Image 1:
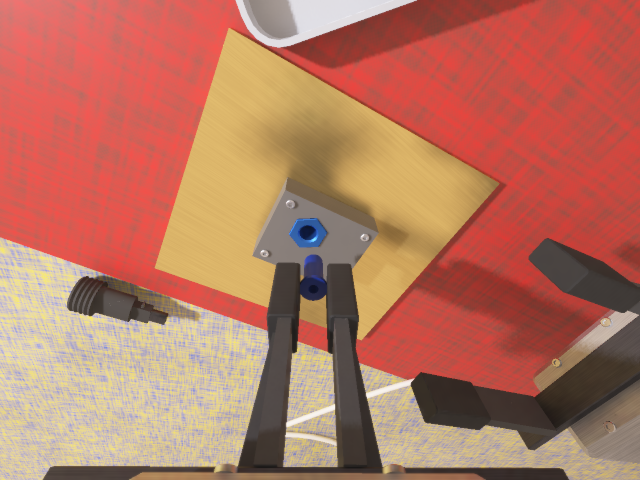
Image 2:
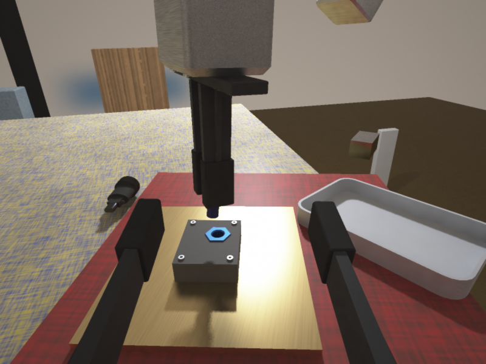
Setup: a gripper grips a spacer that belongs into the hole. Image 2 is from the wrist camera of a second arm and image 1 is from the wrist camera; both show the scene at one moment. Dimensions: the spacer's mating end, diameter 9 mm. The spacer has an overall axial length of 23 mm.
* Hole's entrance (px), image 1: [308, 233]
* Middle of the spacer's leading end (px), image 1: [313, 262]
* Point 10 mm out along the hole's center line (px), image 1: [307, 244]
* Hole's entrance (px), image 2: [217, 233]
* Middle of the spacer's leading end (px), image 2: [212, 215]
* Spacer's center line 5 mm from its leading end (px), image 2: [212, 209]
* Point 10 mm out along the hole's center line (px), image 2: [217, 222]
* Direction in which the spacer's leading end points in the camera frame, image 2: [-0.10, 0.92, 0.39]
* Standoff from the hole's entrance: 20 mm
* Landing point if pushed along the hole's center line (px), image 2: [214, 237]
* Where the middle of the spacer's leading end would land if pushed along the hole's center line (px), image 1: [313, 240]

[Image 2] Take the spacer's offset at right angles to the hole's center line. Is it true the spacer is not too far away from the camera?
Yes

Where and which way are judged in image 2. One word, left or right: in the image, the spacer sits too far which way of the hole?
left

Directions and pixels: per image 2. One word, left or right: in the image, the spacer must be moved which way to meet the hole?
right

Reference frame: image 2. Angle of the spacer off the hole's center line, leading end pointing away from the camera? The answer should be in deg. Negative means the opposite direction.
-2

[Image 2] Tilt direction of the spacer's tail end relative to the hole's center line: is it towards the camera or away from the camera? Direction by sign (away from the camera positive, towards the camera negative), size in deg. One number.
+2

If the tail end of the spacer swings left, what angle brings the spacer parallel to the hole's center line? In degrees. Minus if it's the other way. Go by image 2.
+7
